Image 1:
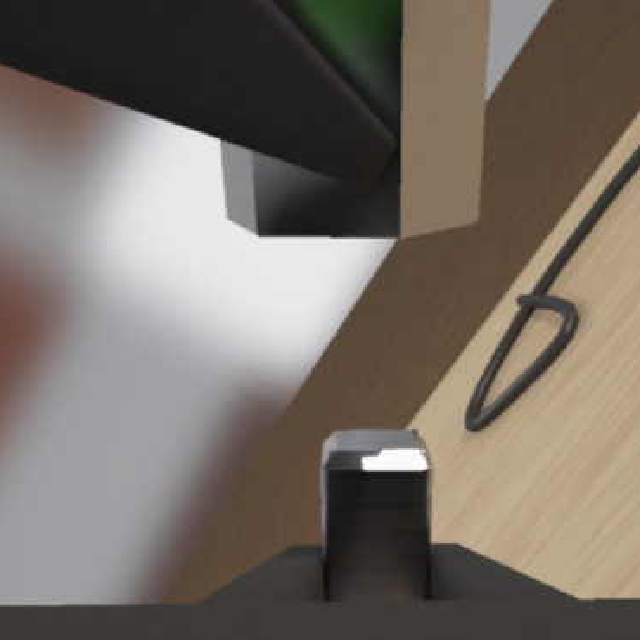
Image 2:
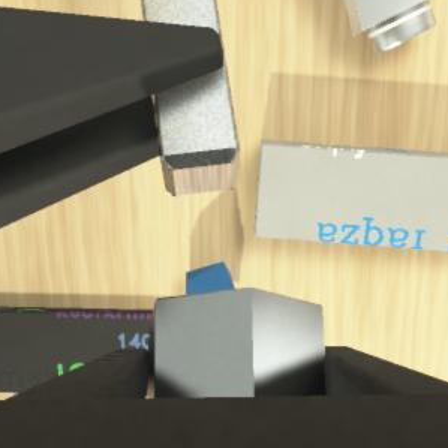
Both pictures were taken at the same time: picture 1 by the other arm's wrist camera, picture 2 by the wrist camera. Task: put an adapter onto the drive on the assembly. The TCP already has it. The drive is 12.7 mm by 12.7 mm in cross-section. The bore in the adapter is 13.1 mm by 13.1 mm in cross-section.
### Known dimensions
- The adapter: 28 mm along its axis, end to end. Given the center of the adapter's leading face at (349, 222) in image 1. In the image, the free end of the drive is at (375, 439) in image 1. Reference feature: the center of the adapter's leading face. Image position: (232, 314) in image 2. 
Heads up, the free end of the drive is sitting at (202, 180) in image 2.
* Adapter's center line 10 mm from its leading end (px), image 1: (347, 118)
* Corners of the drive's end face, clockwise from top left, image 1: (332, 429), (416, 428), (423, 451), (329, 452)
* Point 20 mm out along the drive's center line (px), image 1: (375, 261)
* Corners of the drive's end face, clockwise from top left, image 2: (168, 168), (235, 160), (233, 190), (172, 197)
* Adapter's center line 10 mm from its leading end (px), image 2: (233, 379)
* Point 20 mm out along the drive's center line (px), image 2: (218, 295)
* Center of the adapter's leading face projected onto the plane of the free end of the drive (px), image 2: (211, 171)
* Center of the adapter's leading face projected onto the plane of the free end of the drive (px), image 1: (352, 436)

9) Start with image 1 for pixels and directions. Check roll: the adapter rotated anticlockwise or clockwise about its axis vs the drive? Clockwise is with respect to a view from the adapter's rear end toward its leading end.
Clockwise

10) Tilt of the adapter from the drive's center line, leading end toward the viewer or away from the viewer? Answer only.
Away

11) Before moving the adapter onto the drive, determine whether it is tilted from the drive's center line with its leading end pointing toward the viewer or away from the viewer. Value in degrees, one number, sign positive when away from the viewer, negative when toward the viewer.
7.0

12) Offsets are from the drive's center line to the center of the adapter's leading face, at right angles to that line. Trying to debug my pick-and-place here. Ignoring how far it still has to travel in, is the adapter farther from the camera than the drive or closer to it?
Farther

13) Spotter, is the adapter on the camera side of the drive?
No

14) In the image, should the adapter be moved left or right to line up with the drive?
Right

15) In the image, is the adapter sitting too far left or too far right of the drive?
Left
